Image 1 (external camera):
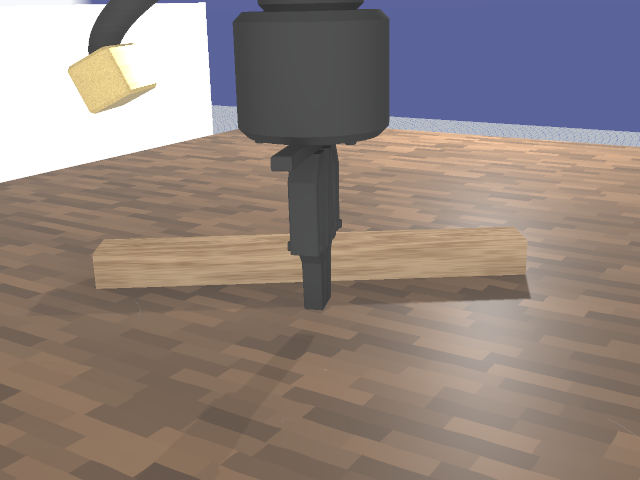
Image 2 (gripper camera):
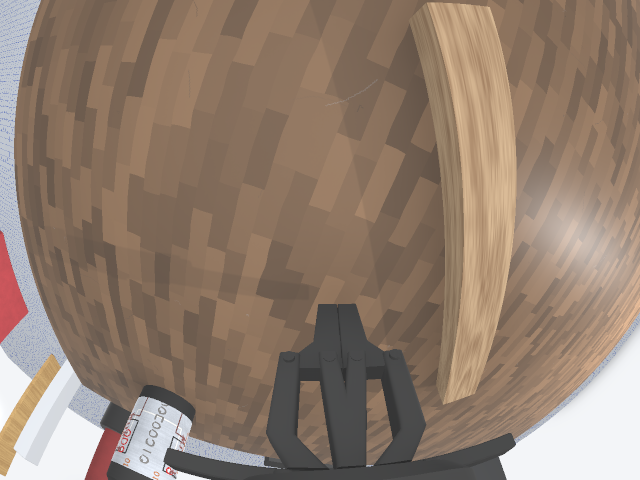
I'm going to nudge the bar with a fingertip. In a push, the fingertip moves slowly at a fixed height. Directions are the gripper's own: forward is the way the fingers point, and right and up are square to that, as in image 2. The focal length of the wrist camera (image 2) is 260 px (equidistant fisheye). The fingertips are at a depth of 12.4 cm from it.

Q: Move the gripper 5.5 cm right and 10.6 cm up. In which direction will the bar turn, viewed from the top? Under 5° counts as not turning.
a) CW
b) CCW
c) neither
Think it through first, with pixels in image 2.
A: The push goes from [336, 311] to [481, 91].
In image 2, it goes mostly up.
The center of mass is at [476, 272].
The push's line passes left of the center of mass.
Pushing up, left of the center of mass, turns it clockwise.
Answer: a

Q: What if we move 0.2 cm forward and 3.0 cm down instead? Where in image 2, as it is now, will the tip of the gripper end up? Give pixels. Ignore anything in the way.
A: [333, 347]

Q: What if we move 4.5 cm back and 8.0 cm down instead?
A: [332, 452]

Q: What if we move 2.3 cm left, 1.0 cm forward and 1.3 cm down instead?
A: [292, 316]

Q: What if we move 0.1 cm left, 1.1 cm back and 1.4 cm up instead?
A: [338, 302]
